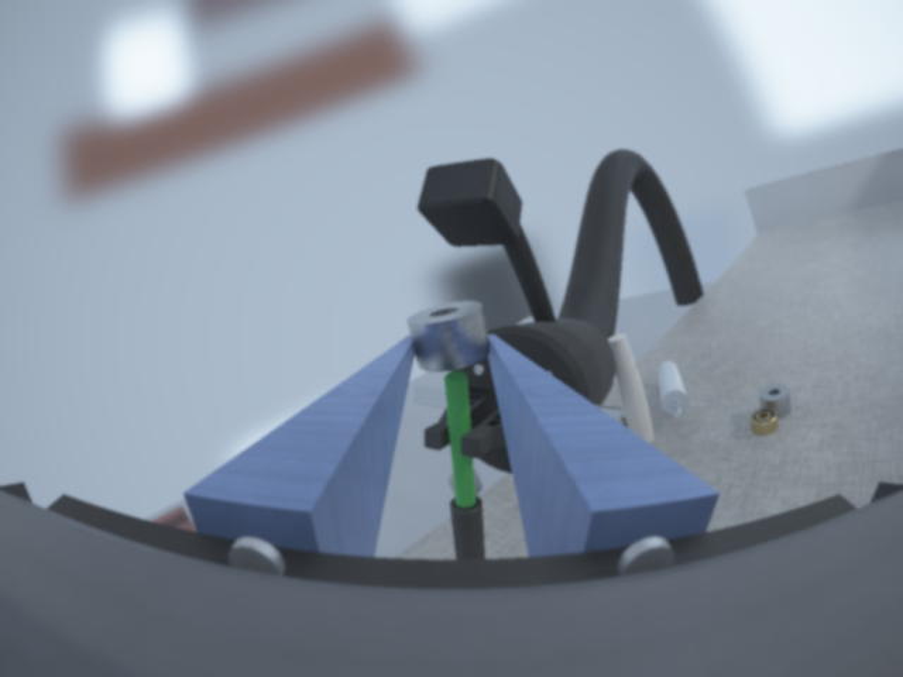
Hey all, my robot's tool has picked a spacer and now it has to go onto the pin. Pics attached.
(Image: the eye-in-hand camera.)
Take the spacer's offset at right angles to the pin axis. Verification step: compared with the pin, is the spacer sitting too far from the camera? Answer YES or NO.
YES

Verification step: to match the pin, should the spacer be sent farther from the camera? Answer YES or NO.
NO

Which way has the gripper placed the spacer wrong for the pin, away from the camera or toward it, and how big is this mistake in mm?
Away from the camera, 3.4 mm.

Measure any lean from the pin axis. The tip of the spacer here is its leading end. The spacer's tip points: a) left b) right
b

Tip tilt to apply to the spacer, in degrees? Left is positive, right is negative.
+7°
